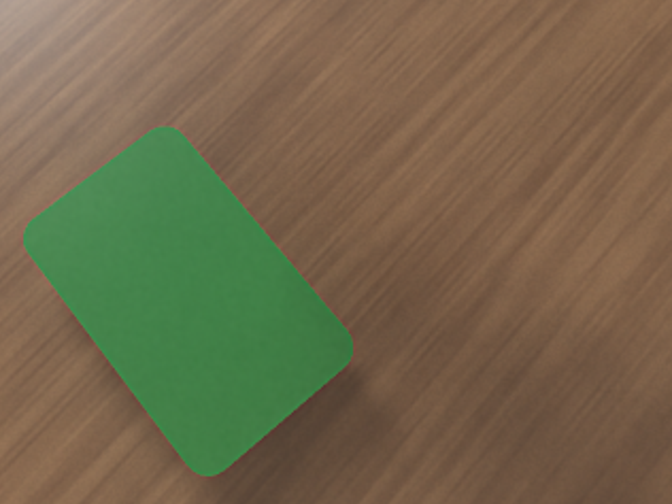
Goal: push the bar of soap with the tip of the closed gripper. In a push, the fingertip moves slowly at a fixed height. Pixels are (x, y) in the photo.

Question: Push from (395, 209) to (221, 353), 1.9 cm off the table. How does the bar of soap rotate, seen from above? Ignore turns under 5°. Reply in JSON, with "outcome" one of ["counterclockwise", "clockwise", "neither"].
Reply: {"outcome": "clockwise"}
